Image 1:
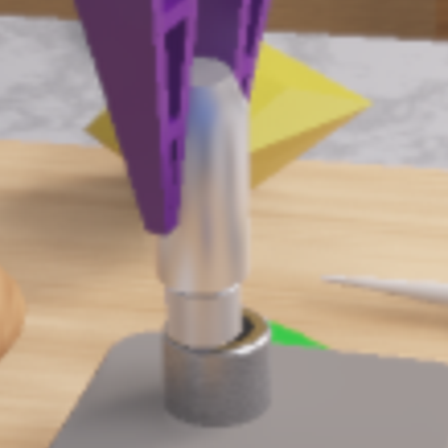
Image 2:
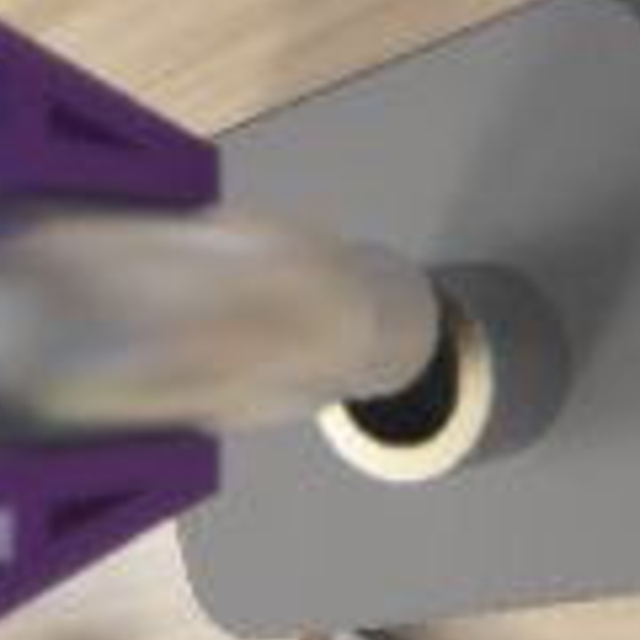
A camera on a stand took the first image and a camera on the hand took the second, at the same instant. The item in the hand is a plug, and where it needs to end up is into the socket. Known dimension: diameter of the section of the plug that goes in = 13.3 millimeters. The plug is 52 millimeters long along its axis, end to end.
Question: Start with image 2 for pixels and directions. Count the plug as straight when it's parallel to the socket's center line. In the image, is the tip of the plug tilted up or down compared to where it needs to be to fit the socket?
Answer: down
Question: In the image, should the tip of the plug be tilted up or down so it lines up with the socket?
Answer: up
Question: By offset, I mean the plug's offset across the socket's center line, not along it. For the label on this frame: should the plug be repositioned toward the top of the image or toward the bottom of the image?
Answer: Bottom
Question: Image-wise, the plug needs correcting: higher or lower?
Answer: Lower
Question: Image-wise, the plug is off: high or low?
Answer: High
